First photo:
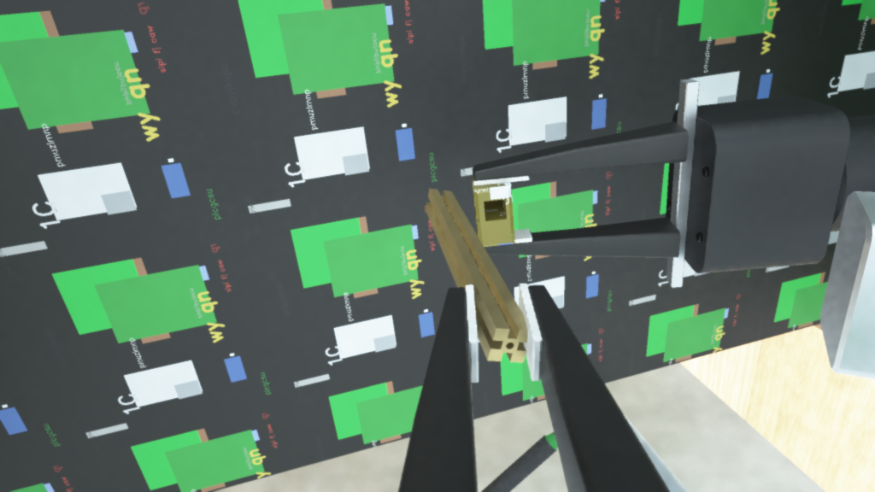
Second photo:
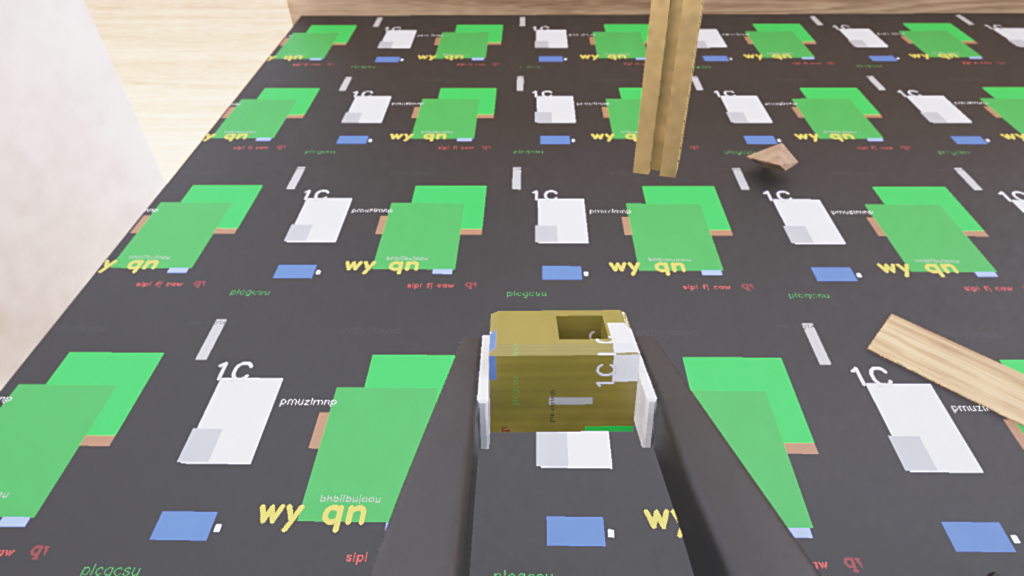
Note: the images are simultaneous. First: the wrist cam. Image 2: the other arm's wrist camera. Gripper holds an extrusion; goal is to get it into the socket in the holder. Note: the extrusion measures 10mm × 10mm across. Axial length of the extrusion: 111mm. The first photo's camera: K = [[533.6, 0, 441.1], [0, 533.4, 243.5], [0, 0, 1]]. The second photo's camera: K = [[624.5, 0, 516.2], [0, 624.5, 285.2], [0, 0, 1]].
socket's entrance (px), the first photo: x=495, y=210
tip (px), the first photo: x=438, y=200
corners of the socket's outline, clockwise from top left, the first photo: x=483, y=201, x=505, y=199, x=506, y=219, x=485, y=221
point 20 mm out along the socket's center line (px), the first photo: x=498, y=226
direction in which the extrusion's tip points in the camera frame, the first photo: [-0.17, -0.41, 0.89]
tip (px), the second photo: x=656, y=166
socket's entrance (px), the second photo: x=581, y=327
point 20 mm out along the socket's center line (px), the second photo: x=585, y=245
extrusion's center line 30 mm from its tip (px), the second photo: x=673, y=38
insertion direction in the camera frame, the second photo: [0.00, 0.90, 0.43]
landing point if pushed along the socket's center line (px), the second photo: x=646, y=277
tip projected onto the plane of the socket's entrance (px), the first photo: x=439, y=178
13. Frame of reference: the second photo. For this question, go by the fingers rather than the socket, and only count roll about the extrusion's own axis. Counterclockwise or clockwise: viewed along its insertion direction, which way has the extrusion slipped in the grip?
It has slipped clockwise in the grip.
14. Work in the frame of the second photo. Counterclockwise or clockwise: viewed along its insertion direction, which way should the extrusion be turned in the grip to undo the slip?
It should be turned counterclockwise in the grip.
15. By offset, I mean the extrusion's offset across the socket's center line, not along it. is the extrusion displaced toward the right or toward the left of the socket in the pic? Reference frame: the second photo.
toward the right
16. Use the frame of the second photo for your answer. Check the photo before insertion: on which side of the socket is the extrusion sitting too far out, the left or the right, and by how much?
The right, 14.7 mm
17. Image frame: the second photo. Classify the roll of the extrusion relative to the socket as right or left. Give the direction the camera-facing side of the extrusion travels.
left
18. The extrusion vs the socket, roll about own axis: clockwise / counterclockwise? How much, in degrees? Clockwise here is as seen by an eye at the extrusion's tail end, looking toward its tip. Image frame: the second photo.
clockwise, 18.1°
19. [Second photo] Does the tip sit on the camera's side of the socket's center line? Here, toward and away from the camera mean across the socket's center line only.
no
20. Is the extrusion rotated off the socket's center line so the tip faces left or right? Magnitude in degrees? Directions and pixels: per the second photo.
left, 1.4°
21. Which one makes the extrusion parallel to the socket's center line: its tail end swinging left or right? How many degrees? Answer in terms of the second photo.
left, 1.4°
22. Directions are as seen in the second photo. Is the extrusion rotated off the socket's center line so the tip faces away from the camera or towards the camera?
away
